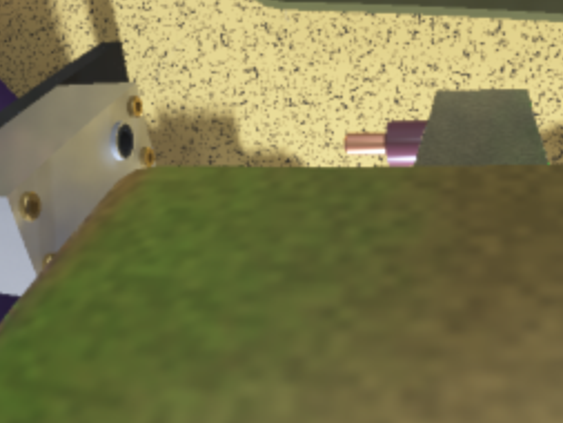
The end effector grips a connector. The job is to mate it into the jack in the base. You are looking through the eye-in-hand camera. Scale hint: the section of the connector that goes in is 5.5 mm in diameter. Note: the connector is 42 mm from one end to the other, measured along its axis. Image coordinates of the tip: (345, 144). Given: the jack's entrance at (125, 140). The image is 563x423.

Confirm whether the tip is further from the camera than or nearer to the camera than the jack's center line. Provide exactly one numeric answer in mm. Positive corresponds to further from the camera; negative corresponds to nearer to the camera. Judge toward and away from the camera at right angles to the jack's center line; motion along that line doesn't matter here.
-2.7
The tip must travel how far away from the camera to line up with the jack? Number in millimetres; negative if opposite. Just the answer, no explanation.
2.7
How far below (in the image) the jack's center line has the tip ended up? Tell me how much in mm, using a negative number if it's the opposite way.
1.4
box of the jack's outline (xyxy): [119, 129, 131, 152]
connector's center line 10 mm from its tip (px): (385, 143)
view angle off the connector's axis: 78°
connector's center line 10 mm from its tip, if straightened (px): (385, 143)
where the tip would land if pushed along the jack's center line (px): (120, 145)
